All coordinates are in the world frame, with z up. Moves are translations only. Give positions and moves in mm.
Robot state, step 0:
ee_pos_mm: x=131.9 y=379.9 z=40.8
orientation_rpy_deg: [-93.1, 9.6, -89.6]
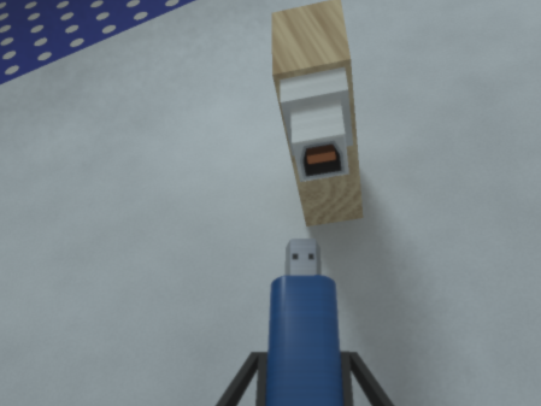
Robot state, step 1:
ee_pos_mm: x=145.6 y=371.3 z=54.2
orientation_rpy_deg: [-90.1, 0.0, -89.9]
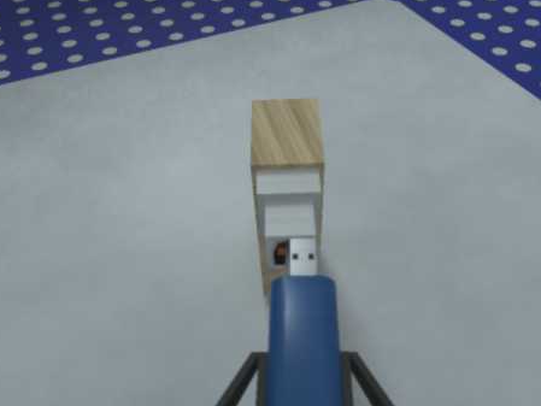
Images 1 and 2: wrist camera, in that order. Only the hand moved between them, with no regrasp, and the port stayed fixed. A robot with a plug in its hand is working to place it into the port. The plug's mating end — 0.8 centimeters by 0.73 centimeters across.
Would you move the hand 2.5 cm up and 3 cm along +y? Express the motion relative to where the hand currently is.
x=0.0 y=30.0 z=25.0

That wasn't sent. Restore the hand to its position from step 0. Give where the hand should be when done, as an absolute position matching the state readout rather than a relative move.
x=131.9 y=379.9 z=40.8
